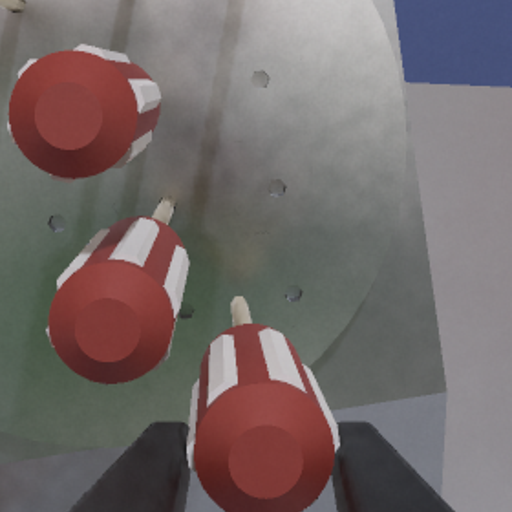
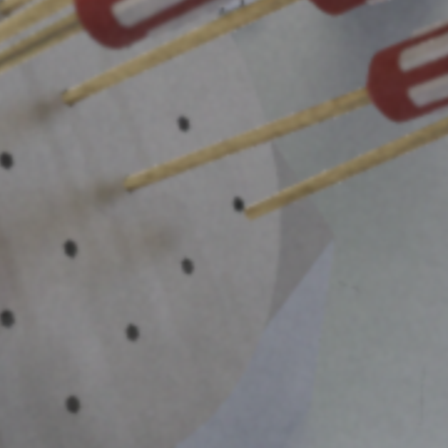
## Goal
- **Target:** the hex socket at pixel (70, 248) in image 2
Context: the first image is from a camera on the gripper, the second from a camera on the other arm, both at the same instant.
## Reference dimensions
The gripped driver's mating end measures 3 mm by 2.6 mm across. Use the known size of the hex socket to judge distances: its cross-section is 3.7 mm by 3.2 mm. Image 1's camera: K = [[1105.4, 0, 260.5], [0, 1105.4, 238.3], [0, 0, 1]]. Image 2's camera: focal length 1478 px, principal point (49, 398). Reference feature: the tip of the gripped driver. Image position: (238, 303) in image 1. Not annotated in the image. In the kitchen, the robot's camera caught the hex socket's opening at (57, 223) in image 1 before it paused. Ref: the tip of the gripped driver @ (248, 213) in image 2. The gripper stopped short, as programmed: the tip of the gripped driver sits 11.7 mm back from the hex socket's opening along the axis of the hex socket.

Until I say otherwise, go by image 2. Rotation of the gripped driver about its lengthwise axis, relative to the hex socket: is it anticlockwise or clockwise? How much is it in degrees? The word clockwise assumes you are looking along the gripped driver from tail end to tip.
Hard to tell from this view: somewhere between 33 degrees clockwise and 6 degrees clockwise. I'd look again from closer, or from another side.
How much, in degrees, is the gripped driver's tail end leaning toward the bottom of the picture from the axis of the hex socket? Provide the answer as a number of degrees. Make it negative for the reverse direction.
-5
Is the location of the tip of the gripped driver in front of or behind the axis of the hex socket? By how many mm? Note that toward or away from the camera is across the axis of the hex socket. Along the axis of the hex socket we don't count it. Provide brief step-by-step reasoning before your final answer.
Tip at (248, 213), hex socket at (70, 248)
Gap along the axis ≈ 11.7 mm
Pushed straight in, it lands at (208, 226)
Its miss has a component of 137.7 px away from the viewer
Scale that way ≈ 3.72 px/mm
Offset = 137.7 / 3.72 = 37.0 mm
Answer: 37.0 mm behind
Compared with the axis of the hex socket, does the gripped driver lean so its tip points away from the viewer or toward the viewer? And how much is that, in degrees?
1 degree away
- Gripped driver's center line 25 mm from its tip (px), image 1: (242, 322)
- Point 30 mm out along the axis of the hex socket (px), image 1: (29, 246)
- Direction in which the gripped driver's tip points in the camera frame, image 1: [-0.04, -0.06, 1.00]
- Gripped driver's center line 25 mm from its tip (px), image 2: (340, 173)
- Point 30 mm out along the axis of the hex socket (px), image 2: (176, 213)
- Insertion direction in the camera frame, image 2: [-0.60, 0.13, 0.79]
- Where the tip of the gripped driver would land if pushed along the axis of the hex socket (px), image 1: (238, 291)
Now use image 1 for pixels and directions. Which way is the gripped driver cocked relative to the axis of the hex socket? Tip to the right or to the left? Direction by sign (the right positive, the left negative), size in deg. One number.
-1
